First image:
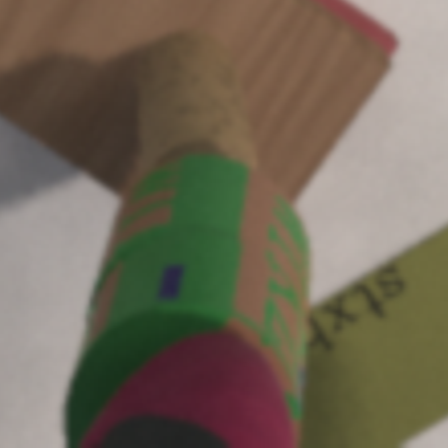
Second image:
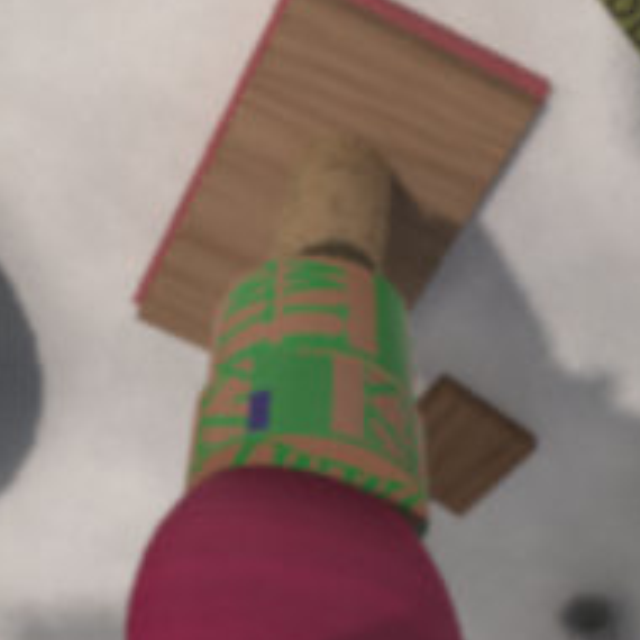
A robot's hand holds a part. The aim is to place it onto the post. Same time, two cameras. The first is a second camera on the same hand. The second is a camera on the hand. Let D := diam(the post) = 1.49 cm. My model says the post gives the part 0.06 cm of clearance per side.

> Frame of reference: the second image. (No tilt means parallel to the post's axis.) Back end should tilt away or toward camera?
toward
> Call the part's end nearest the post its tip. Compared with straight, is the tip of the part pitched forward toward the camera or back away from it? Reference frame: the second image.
The tip is pitched forward toward the camera.
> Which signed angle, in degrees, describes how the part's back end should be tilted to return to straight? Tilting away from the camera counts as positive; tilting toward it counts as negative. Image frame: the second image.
-9°
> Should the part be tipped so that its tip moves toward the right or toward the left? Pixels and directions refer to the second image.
Its tip should move toward the right.
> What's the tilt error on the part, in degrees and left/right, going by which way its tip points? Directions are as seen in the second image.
6° left
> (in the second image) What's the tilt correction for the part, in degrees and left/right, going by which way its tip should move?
6° right
